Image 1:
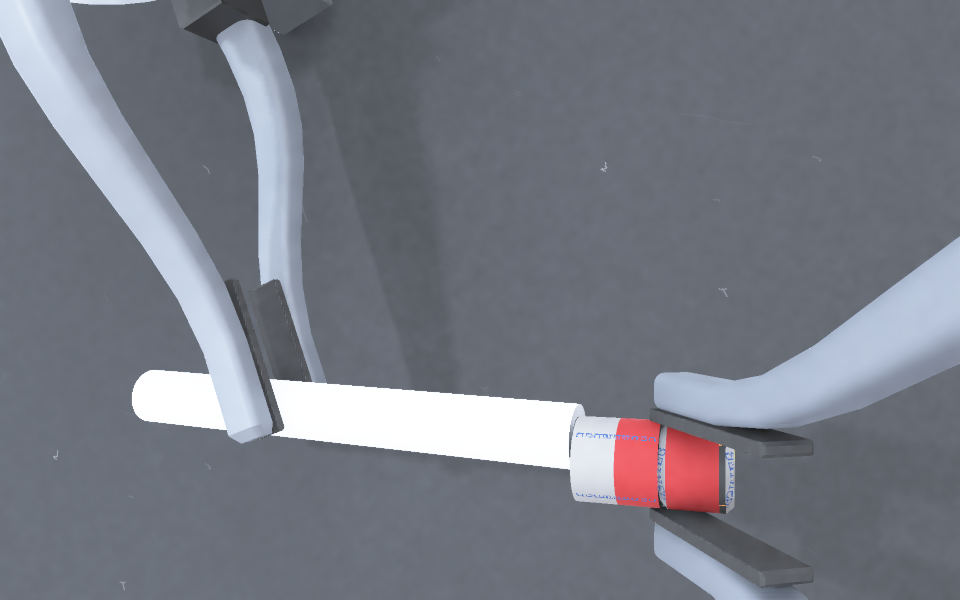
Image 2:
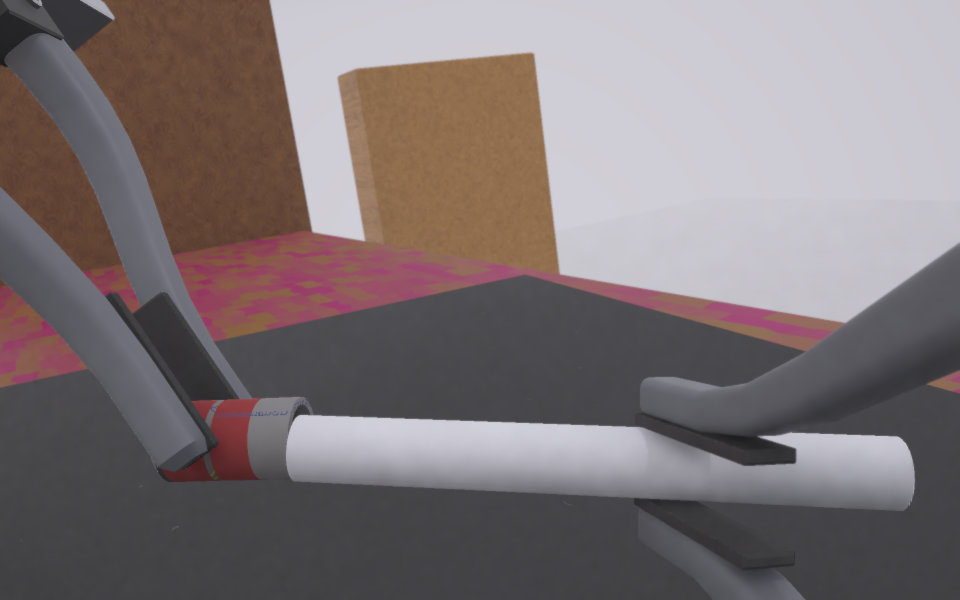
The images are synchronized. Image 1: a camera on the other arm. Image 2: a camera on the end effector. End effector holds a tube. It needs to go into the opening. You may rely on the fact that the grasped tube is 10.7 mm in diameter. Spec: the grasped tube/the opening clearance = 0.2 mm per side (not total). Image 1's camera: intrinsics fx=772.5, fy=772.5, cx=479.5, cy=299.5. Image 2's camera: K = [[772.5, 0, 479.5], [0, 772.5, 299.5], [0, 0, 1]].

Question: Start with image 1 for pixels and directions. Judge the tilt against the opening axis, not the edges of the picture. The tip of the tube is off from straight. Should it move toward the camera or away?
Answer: away

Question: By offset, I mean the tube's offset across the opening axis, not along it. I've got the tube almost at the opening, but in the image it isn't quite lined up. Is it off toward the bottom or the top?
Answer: top

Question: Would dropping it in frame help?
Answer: Yes

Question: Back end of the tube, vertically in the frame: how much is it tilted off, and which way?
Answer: 2°, up
